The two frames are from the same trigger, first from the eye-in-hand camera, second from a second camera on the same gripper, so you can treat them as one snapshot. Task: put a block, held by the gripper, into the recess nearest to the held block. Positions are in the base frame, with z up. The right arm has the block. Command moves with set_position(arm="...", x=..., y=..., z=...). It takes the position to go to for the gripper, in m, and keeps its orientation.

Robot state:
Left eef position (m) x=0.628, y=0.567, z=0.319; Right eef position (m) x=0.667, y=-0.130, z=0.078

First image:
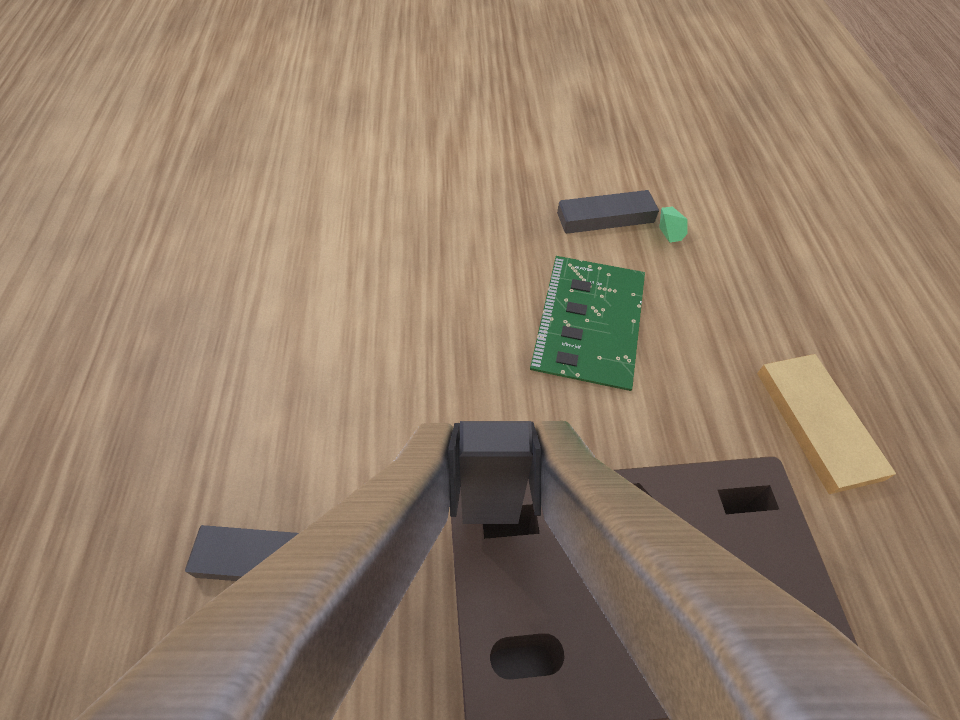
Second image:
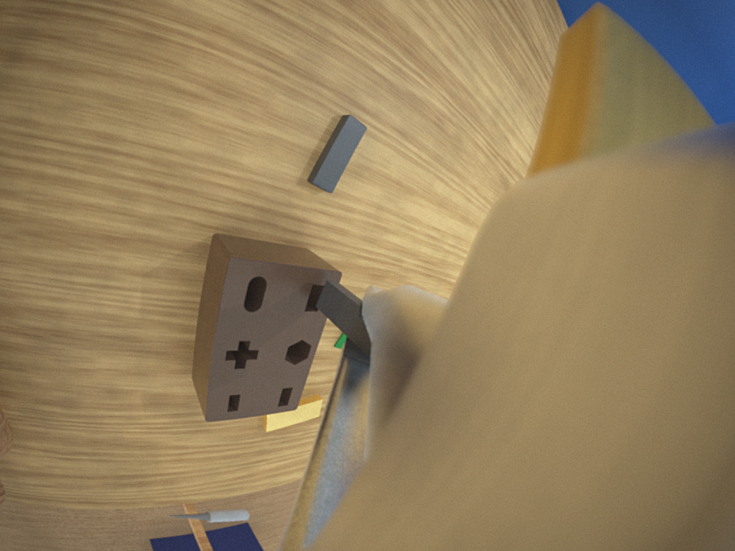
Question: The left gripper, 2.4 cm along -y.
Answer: set_position(arm="left", x=0.628, y=0.543, z=0.319)
